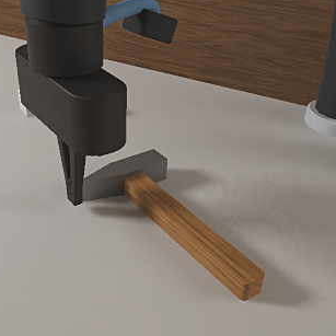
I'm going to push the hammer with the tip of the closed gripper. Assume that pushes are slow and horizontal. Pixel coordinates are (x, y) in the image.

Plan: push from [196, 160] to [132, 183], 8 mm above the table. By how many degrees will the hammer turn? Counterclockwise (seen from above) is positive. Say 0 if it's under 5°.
0
